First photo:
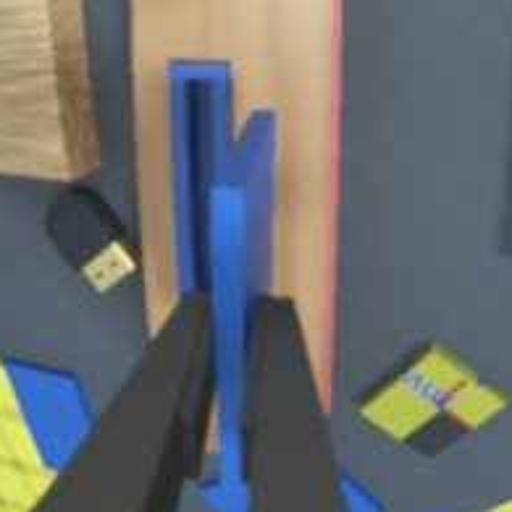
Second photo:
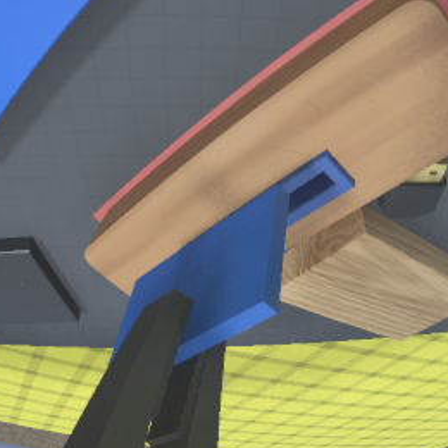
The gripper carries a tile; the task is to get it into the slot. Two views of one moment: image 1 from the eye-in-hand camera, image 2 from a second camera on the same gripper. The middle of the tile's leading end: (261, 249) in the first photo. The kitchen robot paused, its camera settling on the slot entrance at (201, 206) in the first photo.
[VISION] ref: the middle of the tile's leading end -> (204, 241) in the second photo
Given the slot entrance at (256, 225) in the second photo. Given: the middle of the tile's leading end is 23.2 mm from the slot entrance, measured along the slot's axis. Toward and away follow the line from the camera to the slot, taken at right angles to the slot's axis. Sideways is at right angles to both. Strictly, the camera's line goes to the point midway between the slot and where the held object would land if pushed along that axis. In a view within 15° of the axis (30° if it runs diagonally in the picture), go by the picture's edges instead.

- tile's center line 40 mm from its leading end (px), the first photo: (229, 365)
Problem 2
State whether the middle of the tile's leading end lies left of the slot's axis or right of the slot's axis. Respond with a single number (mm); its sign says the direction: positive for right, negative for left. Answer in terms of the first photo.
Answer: 15.7
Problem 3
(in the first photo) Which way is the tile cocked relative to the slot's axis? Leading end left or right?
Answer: right
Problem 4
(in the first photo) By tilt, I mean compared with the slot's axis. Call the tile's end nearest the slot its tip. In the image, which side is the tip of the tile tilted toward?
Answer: Right
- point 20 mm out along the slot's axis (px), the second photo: (246, 267)
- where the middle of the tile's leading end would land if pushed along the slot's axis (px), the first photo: (269, 207)
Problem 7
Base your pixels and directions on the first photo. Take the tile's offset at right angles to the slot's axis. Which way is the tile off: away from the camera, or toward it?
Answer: toward
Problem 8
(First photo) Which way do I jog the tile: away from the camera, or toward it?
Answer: away
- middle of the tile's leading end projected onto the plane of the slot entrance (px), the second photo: (221, 193)
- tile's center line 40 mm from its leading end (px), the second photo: (176, 356)
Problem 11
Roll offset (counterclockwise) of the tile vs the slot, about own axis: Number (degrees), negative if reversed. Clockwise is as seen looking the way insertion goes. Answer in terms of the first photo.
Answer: -1.3
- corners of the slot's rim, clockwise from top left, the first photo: (186, 80), (211, 81), (217, 314), (195, 313)
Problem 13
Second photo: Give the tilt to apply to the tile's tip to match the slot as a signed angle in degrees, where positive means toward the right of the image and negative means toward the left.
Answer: +3.1°
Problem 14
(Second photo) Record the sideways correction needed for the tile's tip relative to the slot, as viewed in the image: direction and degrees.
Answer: Right, 3.1°
